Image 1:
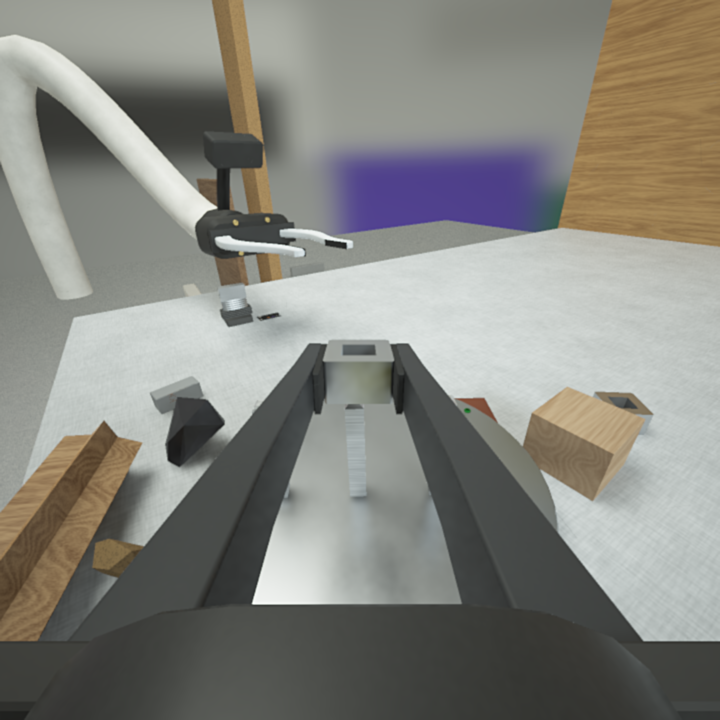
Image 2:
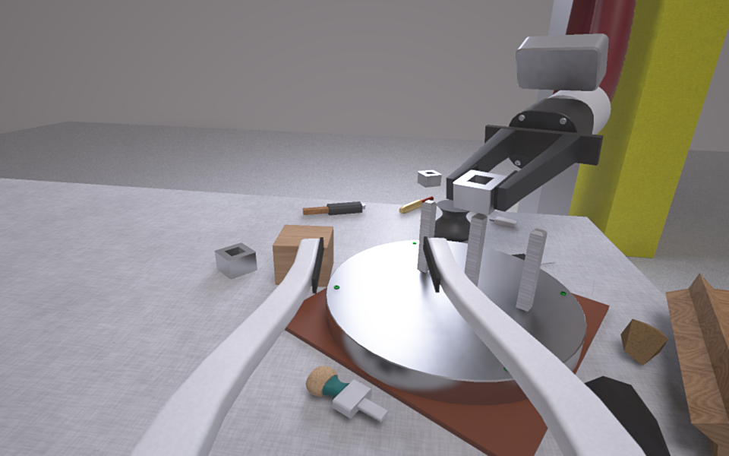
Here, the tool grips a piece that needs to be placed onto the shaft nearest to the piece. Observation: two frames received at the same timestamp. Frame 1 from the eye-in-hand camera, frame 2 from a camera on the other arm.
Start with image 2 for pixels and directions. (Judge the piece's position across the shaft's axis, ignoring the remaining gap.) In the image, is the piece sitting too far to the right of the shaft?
No

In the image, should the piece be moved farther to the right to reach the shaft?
Yes

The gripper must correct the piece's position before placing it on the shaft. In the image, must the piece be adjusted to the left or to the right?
To the right

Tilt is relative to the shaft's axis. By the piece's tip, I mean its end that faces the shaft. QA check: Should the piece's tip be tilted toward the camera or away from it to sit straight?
The tip should be tilted 7° toward the camera.

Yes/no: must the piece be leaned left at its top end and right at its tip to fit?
no

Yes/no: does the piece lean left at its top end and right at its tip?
yes

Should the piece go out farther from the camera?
No

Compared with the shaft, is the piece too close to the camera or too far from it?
Too far

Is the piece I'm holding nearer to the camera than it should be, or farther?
It's farther than it should be.
